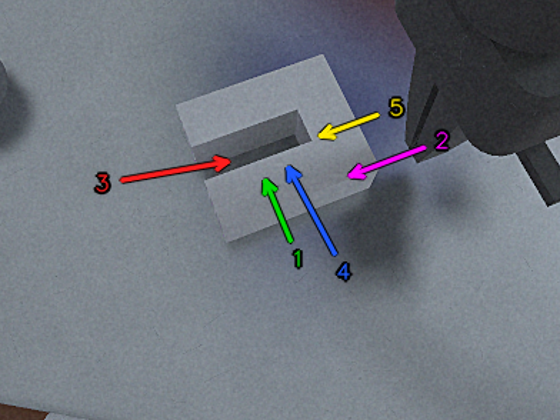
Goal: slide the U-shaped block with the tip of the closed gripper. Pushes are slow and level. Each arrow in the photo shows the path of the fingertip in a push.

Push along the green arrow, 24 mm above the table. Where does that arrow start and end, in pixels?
From [290, 240] to [265, 181]

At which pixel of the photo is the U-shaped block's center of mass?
[280, 145]

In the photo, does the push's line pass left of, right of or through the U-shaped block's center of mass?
Left of it

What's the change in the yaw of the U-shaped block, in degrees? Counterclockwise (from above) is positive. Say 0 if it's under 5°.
-7
